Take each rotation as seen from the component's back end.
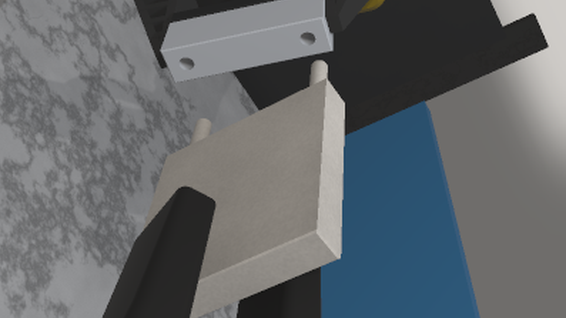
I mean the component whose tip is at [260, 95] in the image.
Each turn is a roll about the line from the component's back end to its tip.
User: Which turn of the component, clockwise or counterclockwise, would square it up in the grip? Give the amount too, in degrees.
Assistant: 23° counterclockwise
